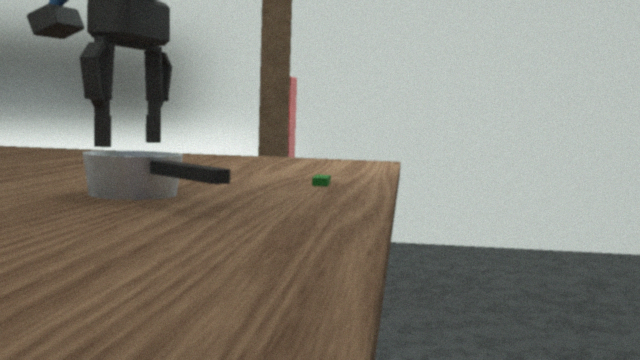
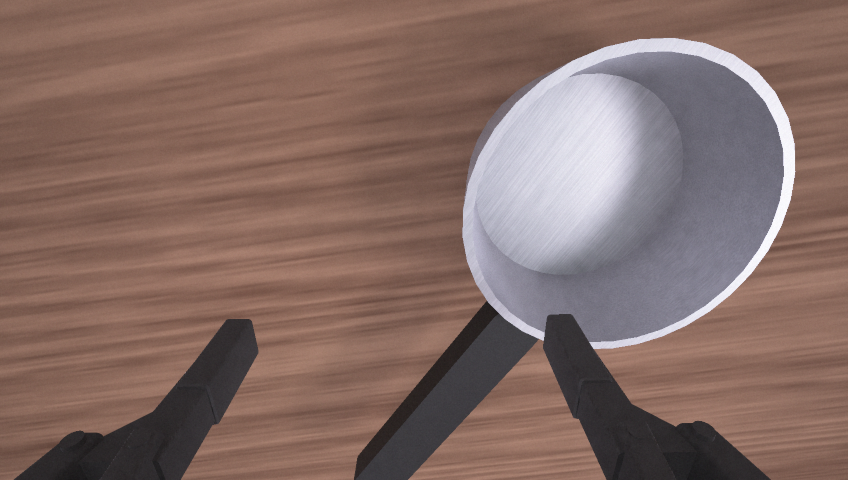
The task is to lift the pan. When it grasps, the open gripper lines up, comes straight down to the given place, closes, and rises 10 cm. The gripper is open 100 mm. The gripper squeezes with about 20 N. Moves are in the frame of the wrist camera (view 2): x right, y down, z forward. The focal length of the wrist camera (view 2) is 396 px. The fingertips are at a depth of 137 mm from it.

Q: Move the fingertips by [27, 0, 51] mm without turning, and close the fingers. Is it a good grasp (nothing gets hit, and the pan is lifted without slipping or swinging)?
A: No

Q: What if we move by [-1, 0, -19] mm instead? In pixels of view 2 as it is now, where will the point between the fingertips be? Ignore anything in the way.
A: [394, 349]

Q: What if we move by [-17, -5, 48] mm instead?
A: [369, 299]

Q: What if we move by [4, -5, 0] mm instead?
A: [411, 318]

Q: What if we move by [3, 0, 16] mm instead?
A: [411, 324]

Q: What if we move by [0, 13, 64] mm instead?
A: [407, 330]
